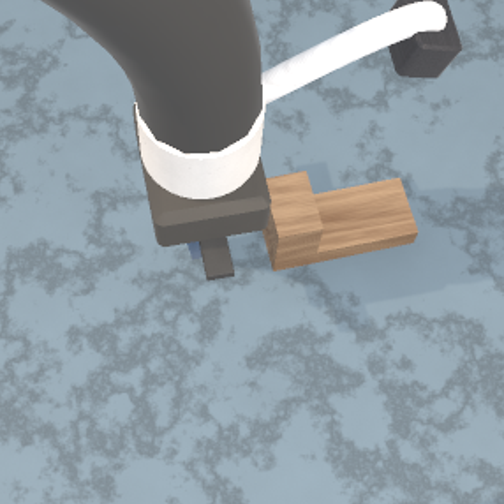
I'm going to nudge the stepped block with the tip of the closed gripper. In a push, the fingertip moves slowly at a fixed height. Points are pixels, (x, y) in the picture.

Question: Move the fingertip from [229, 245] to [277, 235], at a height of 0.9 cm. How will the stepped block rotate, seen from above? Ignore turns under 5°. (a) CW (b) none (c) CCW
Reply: b
